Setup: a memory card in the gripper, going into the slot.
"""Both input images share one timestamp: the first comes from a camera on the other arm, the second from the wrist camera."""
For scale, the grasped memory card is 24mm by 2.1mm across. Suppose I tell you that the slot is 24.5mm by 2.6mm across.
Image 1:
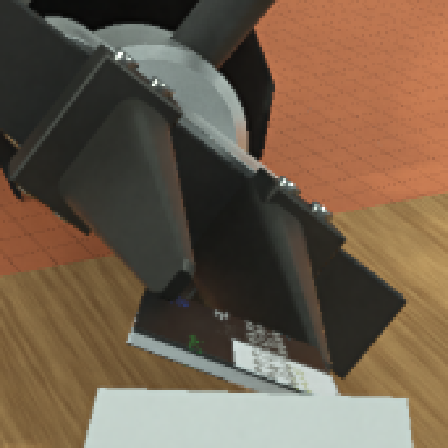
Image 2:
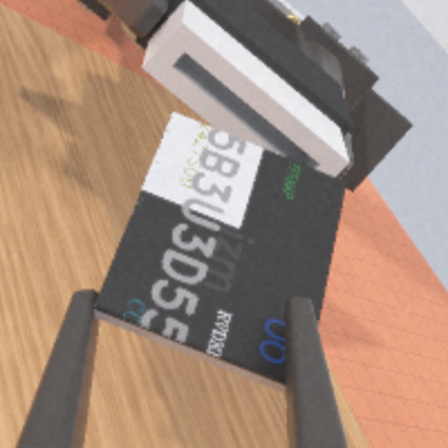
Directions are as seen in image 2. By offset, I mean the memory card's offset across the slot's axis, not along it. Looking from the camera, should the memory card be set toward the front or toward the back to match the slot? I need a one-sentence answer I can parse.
It should be set toward the front.
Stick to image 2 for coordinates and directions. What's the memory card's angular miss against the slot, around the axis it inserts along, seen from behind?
21 degrees counterclockwise
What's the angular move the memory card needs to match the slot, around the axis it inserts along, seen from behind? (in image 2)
21 degrees clockwise
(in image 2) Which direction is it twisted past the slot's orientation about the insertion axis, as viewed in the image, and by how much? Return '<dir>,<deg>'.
counterclockwise,21
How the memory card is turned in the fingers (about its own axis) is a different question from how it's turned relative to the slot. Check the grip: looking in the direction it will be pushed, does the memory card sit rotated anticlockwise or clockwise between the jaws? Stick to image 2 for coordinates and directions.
It sits rotated clockwise between the jaws.
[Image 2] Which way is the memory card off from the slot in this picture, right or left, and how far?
Right, 1.1 mm
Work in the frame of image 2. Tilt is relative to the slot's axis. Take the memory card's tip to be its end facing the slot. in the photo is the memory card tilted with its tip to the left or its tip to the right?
right
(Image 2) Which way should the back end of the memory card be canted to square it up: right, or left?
It should be canted right.
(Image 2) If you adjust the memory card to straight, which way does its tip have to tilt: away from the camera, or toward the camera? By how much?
Away from the camera, 21 degrees
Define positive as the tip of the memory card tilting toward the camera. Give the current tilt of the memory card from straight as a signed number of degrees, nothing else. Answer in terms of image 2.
21
